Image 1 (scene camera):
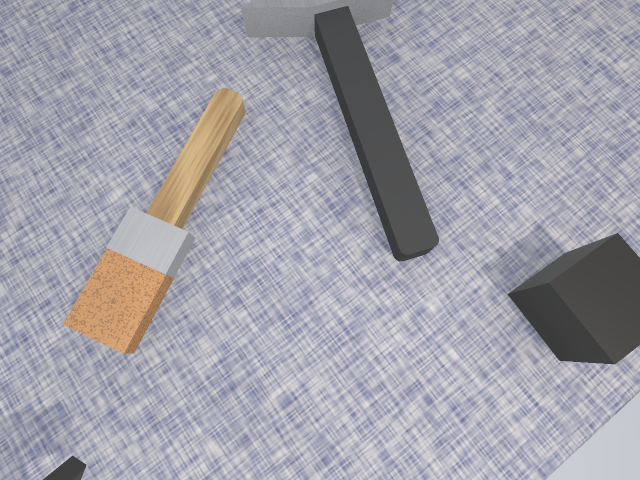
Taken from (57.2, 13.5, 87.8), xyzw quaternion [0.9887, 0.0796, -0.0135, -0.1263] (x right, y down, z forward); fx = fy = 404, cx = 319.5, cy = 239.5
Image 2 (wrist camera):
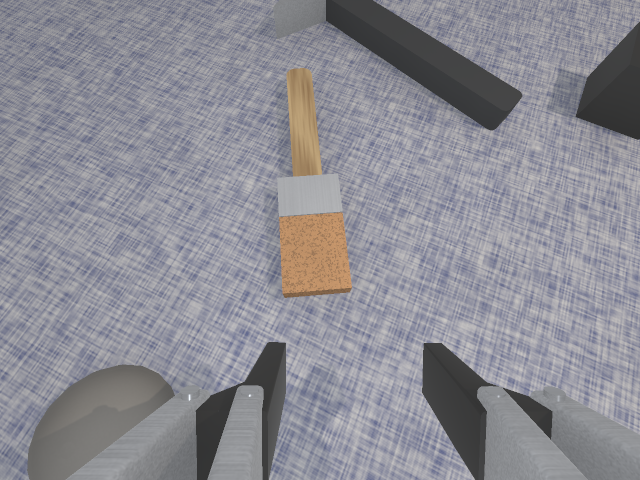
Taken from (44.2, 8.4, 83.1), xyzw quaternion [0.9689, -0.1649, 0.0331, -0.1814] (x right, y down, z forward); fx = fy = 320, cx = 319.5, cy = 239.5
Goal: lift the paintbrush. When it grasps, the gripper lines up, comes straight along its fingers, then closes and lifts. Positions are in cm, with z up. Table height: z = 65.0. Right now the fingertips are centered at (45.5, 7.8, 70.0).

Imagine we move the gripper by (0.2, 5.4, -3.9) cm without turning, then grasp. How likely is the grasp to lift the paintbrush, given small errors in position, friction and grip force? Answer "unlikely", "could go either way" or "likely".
likely

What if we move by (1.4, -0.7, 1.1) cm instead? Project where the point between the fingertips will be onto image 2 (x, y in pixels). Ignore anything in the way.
(402, 375)

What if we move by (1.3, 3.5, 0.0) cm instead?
(352, 272)

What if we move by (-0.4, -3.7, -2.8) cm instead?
(371, 461)

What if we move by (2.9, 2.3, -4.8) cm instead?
(377, 306)

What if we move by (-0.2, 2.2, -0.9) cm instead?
(328, 316)

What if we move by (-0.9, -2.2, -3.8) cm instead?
(345, 421)

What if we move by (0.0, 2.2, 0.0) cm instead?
(334, 312)
